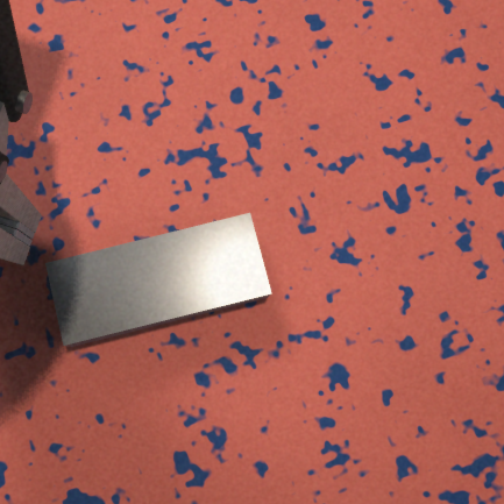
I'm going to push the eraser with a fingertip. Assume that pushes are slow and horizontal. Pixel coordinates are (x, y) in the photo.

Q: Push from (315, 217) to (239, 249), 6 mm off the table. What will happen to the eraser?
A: It slides along with almost no turn.
